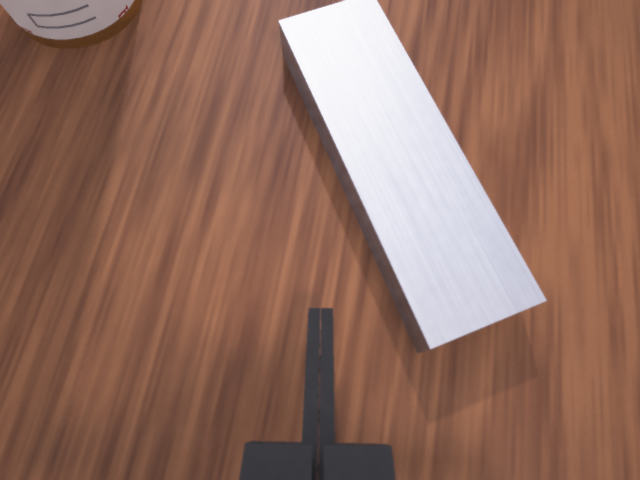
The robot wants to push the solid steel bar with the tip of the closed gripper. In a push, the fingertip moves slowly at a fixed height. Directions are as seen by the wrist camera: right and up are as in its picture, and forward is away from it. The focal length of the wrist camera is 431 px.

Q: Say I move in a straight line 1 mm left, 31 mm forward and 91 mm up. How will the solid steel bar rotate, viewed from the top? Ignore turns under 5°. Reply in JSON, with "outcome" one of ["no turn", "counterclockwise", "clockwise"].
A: {"outcome": "clockwise"}

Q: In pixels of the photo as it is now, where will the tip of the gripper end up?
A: (317, 63)

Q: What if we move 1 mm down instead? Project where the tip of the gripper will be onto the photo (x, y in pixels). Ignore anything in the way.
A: (320, 330)

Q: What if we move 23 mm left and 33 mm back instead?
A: (216, 355)

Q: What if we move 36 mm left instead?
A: (201, 326)

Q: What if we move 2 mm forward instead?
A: (320, 324)

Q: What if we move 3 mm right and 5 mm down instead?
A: (329, 344)
